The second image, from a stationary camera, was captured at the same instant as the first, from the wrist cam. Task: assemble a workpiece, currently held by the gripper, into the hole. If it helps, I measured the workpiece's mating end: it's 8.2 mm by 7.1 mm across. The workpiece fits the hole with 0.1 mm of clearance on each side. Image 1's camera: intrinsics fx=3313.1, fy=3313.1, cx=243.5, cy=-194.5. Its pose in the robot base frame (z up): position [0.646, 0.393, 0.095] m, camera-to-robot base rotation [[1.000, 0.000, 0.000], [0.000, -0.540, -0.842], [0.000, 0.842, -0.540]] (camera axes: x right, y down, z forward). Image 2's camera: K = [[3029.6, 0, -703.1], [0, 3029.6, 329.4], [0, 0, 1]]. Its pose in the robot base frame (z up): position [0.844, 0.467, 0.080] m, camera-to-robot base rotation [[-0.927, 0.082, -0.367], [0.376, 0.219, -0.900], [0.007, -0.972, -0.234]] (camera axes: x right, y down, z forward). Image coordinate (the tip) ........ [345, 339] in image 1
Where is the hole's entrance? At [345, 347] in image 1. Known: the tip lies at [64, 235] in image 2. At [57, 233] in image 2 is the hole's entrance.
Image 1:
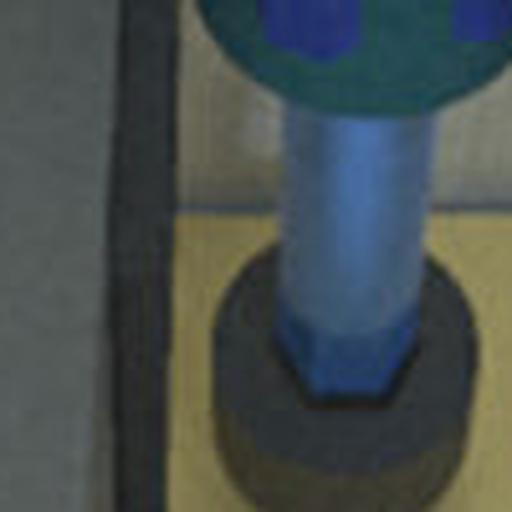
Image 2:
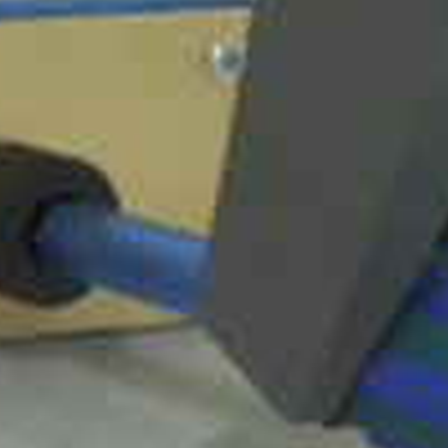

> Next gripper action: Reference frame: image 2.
It's lined up and straight, so guide it straight in.
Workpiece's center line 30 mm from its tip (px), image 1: [360, 107]
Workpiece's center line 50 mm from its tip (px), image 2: [398, 340]
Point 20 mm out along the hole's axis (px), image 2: [178, 271]
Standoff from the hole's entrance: 1.1 mm
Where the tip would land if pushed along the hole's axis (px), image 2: [57, 233]
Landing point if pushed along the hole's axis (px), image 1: [345, 347]
